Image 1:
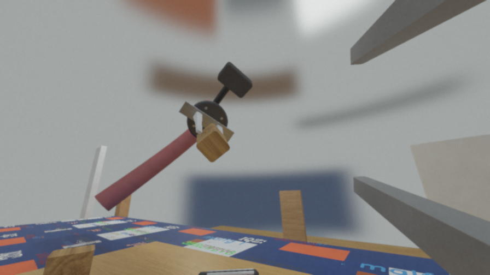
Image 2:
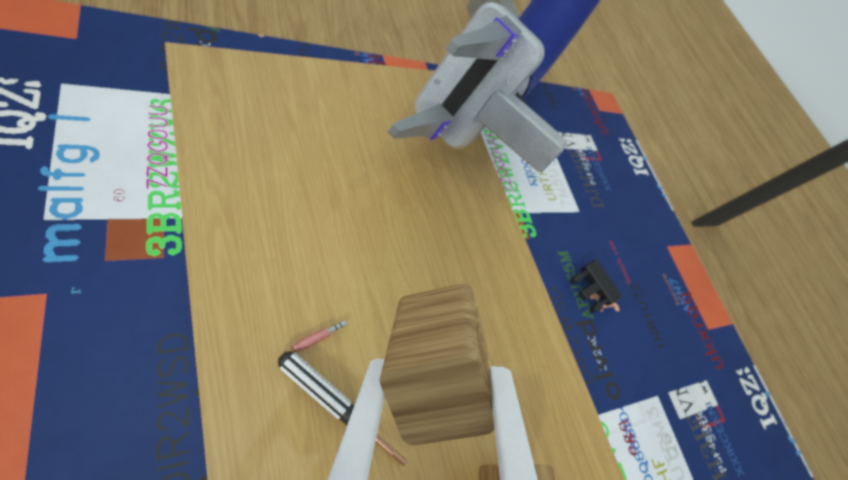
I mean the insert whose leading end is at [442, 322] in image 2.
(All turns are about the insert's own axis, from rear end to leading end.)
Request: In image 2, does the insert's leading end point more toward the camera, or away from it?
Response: Away

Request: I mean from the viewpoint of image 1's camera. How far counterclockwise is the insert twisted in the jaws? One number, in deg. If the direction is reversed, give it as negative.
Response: -17

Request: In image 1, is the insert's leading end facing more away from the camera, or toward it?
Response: Toward

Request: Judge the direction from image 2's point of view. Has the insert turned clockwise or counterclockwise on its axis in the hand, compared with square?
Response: Counterclockwise

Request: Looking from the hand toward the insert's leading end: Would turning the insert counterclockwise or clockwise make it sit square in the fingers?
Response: Clockwise
